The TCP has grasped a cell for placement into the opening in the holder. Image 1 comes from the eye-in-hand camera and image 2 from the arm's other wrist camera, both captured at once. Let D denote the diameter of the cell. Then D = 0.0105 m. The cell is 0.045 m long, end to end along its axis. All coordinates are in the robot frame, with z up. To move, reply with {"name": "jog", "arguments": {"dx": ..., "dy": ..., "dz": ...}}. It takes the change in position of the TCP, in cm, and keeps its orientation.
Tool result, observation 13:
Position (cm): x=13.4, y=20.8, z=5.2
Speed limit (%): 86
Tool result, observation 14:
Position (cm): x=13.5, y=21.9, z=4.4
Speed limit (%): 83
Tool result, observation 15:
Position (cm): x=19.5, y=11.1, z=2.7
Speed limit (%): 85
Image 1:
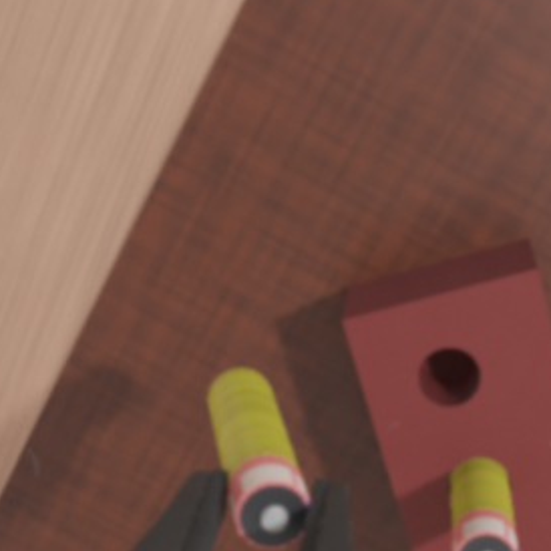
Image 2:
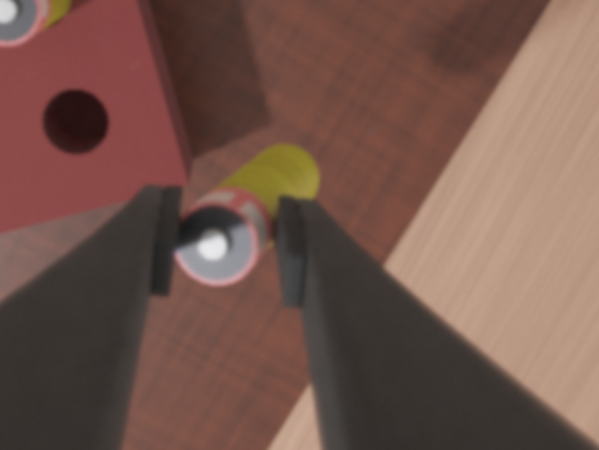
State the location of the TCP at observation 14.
x=13.5, y=21.9, z=4.4

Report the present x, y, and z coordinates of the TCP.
x=19.5, y=11.1, z=2.7

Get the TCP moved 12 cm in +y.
{"name": "jog", "arguments": {"dx": 0.0, "dy": 12.0, "dz": 0.0}}
